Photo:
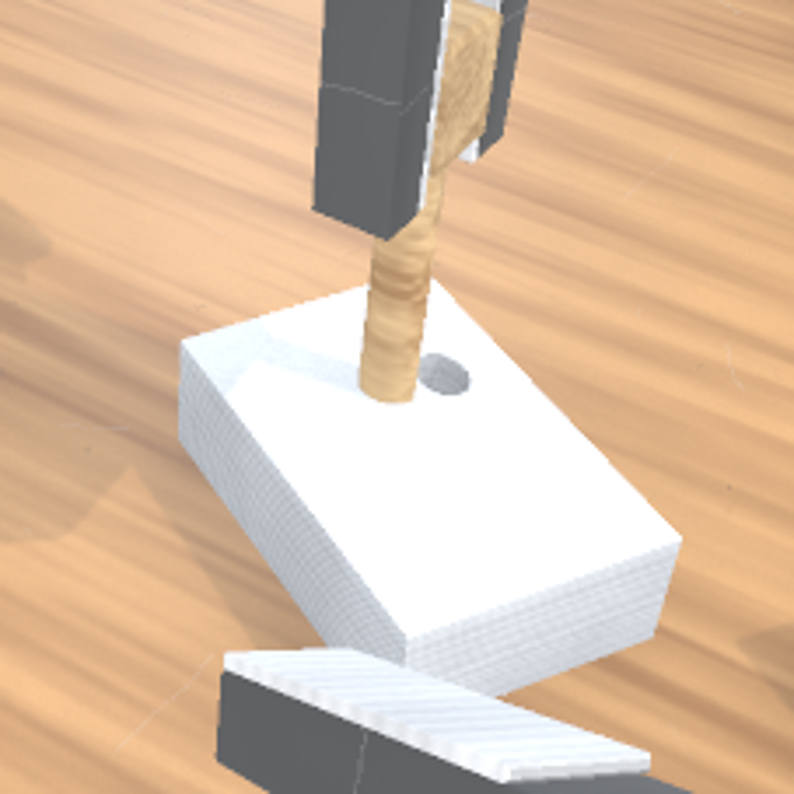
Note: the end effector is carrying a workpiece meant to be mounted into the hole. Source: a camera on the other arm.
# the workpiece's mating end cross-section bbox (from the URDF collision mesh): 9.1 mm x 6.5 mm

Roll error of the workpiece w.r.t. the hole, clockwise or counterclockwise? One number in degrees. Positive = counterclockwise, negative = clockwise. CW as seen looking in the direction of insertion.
28

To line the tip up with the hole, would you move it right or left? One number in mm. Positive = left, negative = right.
-7.9

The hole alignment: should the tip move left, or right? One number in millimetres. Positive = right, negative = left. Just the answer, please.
7.9

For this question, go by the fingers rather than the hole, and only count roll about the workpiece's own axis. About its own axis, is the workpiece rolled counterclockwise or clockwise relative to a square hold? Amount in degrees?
0°

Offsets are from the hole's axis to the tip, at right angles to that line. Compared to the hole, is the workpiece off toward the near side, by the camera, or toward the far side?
Toward the near side, 5.3 mm.

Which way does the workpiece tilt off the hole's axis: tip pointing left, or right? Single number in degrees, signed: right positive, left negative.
0

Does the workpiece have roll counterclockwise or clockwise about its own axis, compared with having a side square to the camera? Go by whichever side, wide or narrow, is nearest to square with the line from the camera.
Clockwise

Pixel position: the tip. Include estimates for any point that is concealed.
(385, 388)

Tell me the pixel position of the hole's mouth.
(441, 373)

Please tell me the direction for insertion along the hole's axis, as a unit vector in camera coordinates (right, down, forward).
[0.01, 0.71, 0.70]

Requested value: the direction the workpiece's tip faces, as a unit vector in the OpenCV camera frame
[0.01, 0.71, 0.70]

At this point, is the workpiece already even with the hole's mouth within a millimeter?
Yes

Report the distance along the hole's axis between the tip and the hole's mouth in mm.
0.2 mm

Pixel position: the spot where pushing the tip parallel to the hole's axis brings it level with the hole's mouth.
(385, 389)
